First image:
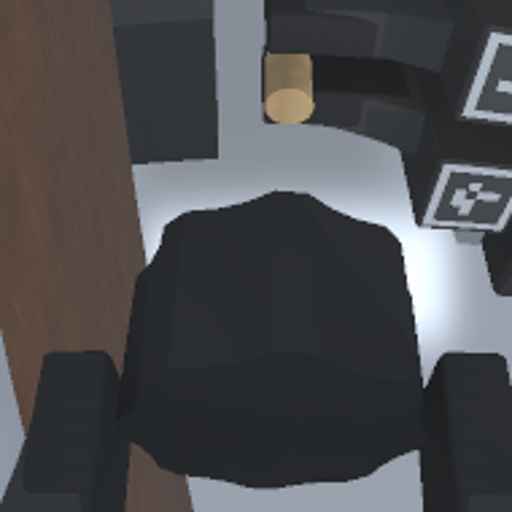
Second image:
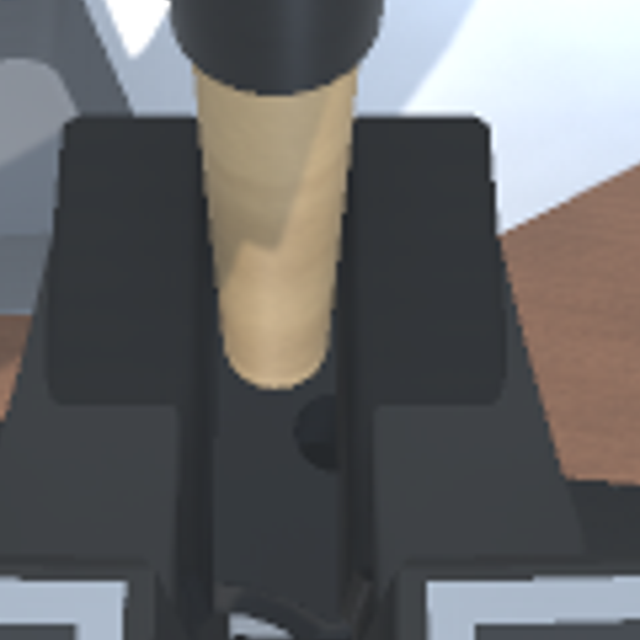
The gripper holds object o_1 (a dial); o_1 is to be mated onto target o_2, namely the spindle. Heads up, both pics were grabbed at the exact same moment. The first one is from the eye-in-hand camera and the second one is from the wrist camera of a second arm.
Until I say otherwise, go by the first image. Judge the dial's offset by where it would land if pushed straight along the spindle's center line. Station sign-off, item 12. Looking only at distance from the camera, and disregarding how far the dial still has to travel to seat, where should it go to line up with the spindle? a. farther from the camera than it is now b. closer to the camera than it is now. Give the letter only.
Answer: b
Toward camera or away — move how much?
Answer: 5.3 mm toward the camera.
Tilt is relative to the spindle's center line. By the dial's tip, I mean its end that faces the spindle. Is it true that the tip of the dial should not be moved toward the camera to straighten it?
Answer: No
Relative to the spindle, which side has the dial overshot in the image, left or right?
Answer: Left
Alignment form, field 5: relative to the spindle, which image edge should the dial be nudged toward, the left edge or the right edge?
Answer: Right edge
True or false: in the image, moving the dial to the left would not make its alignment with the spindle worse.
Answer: False
